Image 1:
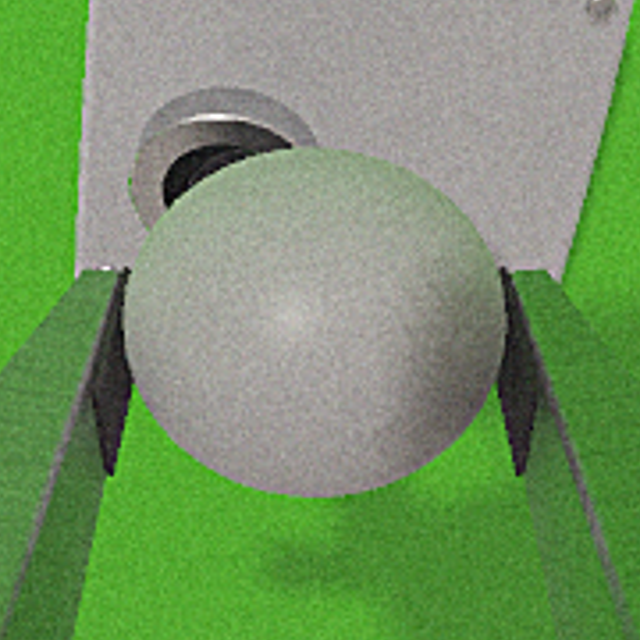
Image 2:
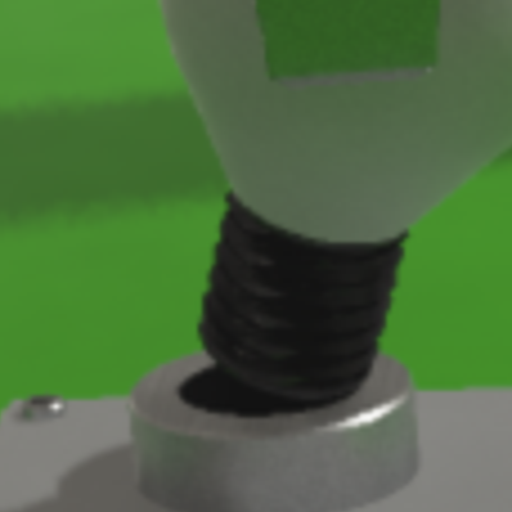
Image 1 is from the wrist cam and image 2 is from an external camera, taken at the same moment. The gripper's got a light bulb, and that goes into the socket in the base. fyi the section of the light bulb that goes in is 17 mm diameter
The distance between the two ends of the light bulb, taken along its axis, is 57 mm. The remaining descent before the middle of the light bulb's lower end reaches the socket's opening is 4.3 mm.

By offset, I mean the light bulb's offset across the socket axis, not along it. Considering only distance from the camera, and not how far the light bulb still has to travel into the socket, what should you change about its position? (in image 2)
Move it farther from the camera
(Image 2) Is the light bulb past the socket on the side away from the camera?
No
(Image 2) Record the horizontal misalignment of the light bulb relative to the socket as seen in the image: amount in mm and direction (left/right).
1.6 mm right
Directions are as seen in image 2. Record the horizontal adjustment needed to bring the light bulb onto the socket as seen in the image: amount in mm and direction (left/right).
1.6 mm left
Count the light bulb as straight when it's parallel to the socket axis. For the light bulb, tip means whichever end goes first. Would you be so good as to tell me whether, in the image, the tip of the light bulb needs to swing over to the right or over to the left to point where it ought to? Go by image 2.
It needs to swing 15.3° over to the right.
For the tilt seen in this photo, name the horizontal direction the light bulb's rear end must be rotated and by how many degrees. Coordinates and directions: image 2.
Left, 15.3°
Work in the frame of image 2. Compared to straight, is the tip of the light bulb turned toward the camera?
No
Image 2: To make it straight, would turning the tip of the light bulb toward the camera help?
Yes
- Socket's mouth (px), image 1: (224, 195)
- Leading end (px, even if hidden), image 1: (244, 203)
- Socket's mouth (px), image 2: (270, 384)
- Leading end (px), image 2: (284, 350)
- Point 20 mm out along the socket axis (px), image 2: (253, 178)
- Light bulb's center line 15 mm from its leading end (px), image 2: (318, 211)
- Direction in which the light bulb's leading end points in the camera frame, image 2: [-0.16, 0.89, 0.43]
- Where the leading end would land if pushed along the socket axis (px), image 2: (288, 394)
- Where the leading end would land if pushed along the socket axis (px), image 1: (246, 186)
